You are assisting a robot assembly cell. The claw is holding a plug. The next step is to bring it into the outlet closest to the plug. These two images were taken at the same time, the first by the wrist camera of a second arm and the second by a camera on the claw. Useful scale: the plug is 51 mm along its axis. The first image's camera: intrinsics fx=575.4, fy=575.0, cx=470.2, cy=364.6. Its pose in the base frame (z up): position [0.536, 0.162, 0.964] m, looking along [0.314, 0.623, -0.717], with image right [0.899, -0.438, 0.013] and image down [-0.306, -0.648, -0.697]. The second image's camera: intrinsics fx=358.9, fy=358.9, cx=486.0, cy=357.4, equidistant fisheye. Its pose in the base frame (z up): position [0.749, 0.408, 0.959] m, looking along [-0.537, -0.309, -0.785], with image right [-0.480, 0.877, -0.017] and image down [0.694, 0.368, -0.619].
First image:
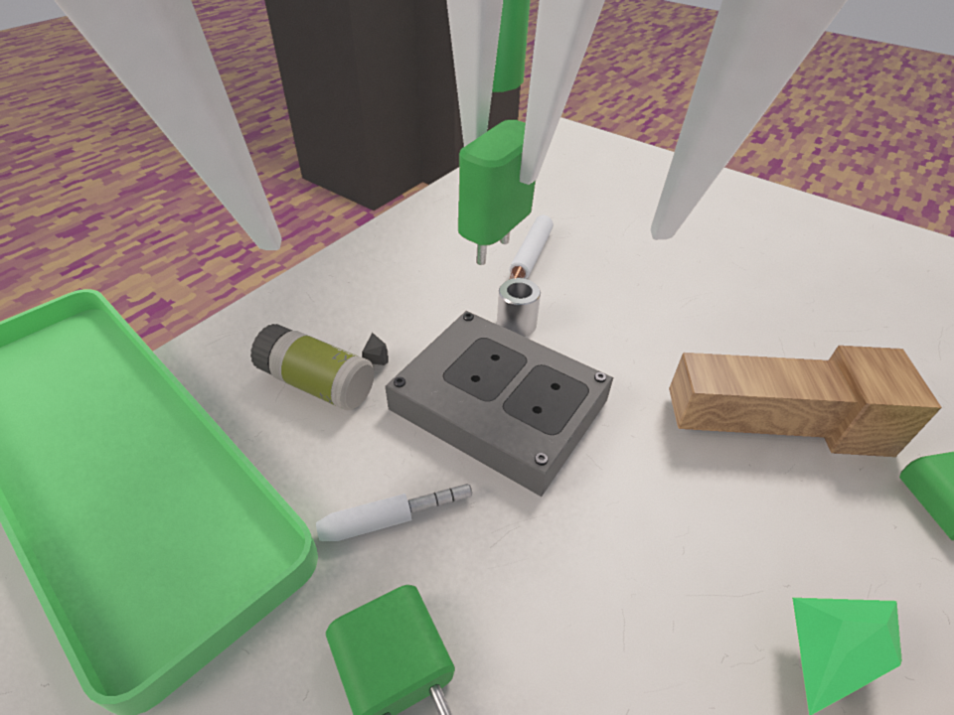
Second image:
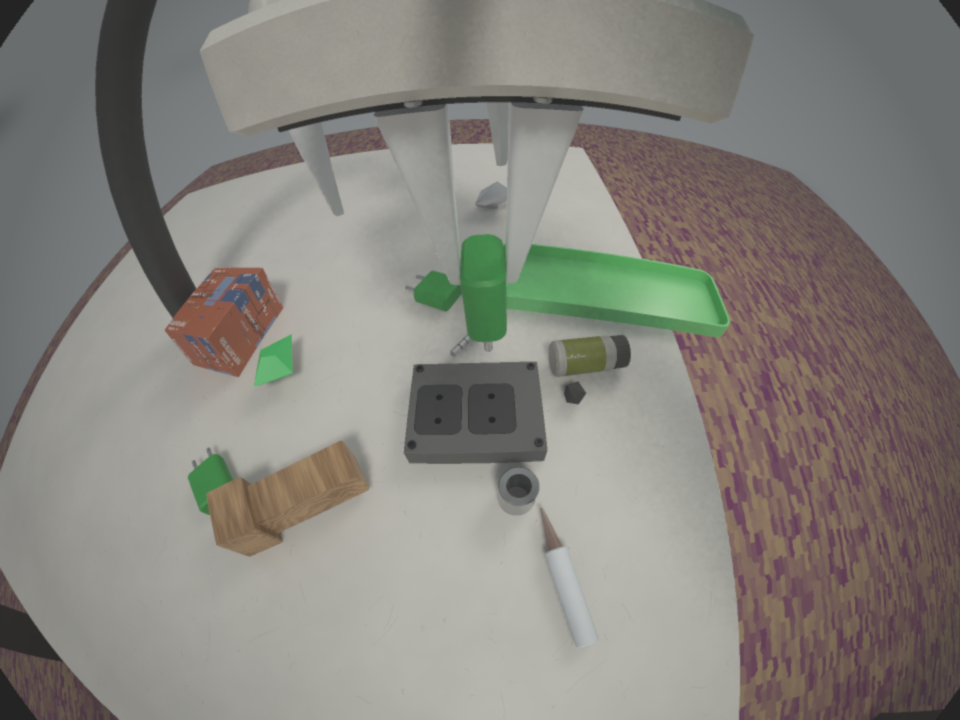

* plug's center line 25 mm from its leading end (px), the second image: [485, 300]
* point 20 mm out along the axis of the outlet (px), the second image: [491, 392]
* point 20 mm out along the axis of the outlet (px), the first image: [486, 340]
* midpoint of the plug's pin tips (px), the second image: [488, 335]
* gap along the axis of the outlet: 74 mm
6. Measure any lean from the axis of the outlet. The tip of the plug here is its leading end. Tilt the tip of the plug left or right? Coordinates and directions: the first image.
Right
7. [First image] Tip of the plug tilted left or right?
Left
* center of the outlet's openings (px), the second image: [491, 407]
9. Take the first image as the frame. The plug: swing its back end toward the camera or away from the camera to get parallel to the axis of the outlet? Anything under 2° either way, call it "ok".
ok
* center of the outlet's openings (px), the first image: [485, 367]
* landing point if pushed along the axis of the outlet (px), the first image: [487, 369]
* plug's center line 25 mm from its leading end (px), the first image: [497, 201]
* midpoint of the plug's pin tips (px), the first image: [492, 252]
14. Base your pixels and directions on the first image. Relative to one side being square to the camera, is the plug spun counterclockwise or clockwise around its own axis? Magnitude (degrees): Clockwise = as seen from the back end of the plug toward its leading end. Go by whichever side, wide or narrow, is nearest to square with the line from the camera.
30° clockwise
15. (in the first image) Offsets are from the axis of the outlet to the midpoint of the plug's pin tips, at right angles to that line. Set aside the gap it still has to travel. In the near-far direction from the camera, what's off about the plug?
It's too near the camera.
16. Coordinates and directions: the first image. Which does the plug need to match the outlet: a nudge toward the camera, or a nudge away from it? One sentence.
It needs a nudge away from the camera.
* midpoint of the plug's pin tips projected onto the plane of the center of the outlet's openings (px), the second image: [489, 407]
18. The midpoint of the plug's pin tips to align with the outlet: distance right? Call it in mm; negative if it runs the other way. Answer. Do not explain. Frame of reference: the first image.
-1
